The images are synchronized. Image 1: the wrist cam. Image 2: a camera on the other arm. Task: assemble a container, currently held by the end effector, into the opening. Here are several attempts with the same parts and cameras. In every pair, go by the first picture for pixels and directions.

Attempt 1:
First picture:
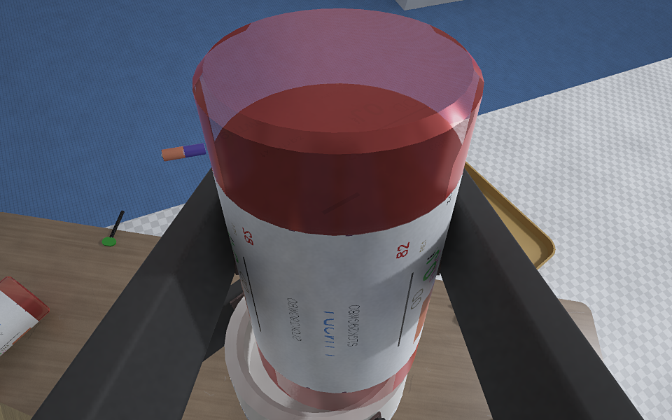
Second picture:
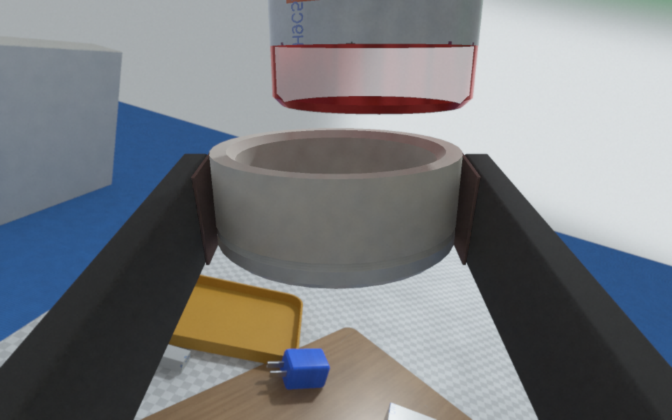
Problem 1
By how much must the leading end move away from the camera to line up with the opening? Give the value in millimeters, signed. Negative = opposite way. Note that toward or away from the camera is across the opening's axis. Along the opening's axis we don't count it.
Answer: 6
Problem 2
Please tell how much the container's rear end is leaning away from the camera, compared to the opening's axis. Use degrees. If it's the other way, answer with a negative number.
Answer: 0.0
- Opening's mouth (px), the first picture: [318, 333]
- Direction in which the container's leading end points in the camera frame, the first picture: [0.00, 0.72, 0.70]

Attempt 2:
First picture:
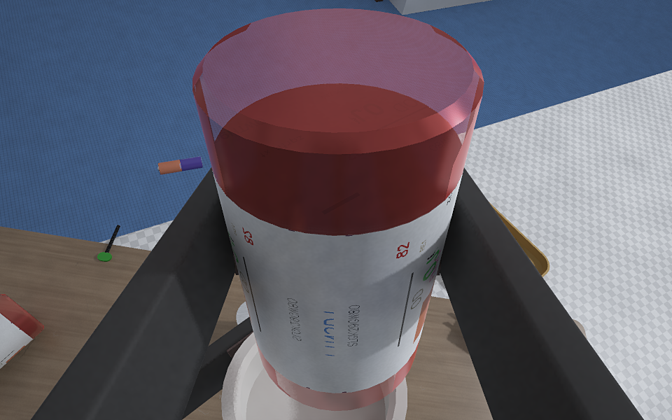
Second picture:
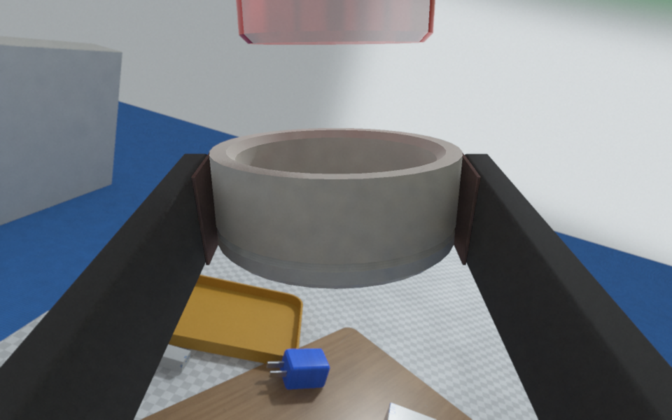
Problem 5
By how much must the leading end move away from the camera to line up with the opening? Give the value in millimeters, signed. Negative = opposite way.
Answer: -5
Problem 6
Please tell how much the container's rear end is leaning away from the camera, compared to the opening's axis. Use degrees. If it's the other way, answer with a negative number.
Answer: 0.0
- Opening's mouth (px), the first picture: [315, 386]
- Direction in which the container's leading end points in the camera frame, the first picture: [0.00, 0.72, 0.70]

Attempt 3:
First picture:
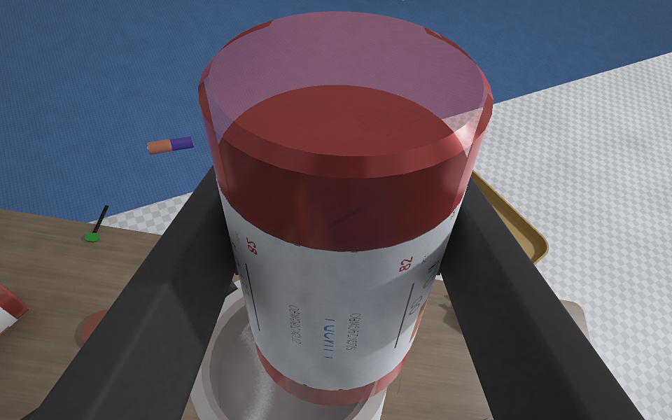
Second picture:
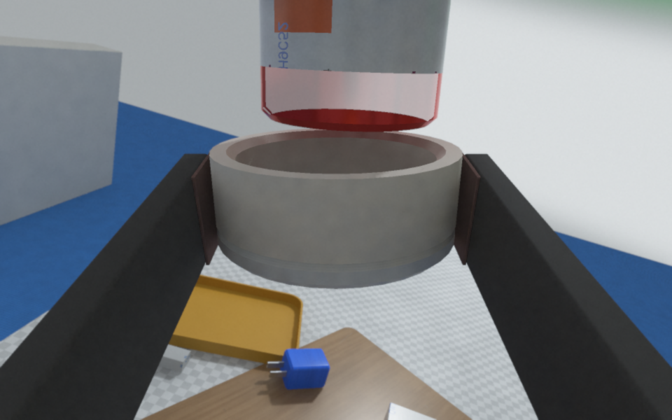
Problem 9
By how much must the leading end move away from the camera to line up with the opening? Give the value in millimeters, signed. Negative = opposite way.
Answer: -4
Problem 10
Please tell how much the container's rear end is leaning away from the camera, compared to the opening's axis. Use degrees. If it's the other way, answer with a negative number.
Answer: -1.9
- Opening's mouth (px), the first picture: [290, 352]
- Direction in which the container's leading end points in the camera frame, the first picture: [-0.03, 0.68, 0.73]

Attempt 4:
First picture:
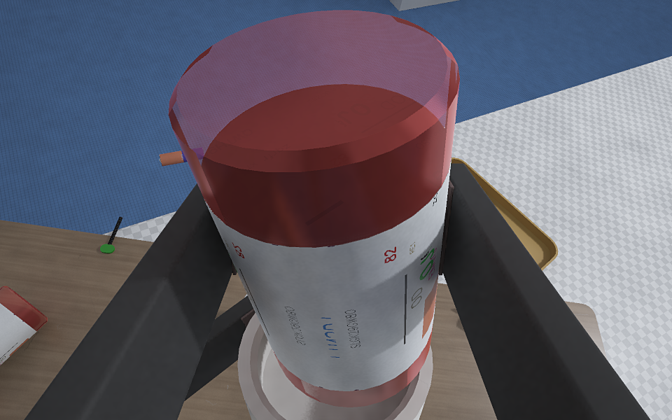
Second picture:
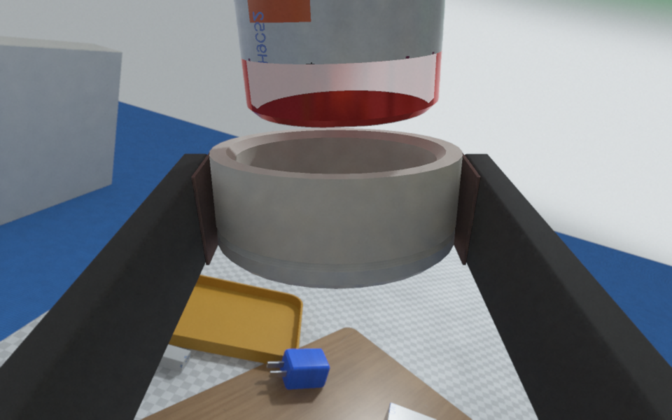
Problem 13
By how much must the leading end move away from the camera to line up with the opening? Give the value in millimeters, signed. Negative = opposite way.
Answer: -2
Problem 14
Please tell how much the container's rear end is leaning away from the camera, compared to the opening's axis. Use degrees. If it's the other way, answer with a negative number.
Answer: -2.3
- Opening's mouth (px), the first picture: [335, 350]
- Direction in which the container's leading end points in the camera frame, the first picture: [0.10, 0.69, 0.72]
